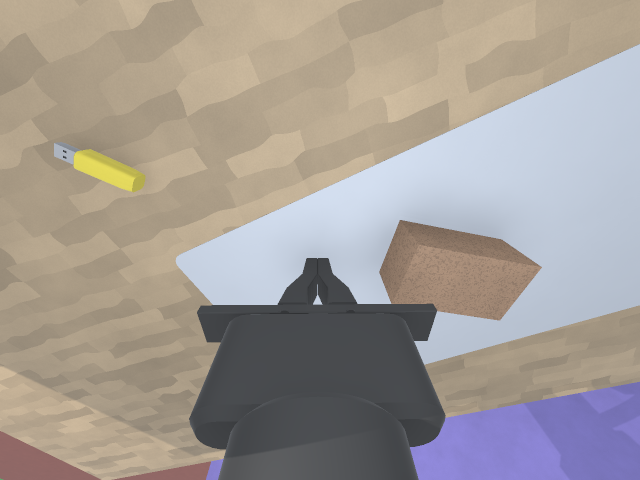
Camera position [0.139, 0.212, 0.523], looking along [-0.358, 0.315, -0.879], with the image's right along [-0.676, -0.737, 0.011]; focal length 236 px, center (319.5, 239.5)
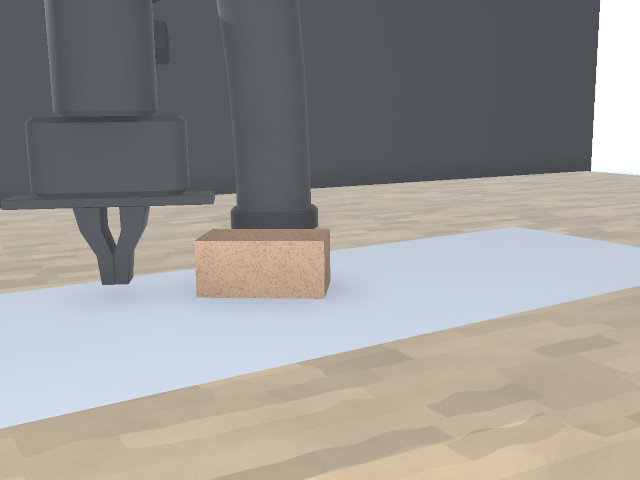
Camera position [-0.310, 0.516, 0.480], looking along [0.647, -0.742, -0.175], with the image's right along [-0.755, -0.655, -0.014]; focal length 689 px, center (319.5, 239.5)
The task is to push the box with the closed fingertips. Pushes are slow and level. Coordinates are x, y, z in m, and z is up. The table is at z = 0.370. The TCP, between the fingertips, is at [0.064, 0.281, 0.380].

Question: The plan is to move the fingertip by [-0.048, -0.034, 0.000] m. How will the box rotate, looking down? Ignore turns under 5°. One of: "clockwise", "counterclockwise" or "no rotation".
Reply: counterclockwise
